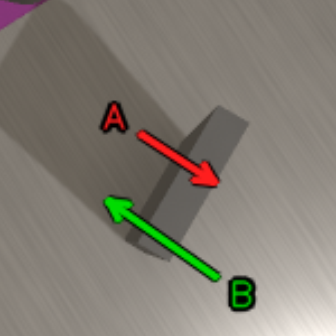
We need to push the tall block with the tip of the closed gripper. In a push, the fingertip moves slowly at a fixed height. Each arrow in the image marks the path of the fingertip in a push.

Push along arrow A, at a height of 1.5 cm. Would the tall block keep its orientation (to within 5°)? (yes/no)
no
